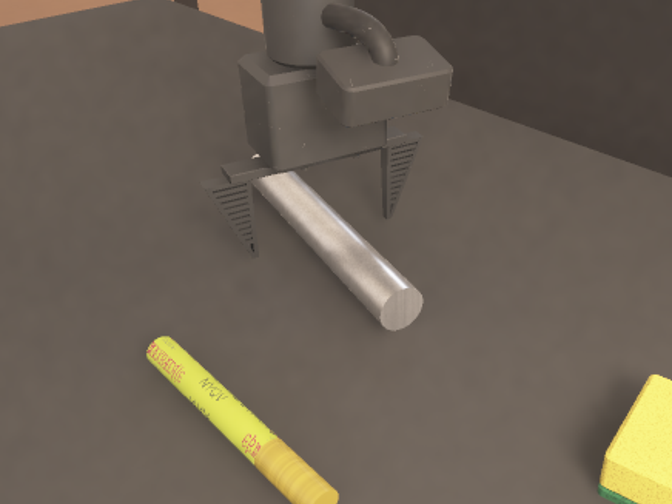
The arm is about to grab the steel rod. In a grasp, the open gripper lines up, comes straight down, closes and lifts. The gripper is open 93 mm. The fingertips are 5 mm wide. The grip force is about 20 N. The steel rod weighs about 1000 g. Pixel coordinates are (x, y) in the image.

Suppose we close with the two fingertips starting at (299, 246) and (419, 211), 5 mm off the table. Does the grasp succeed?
Yes.
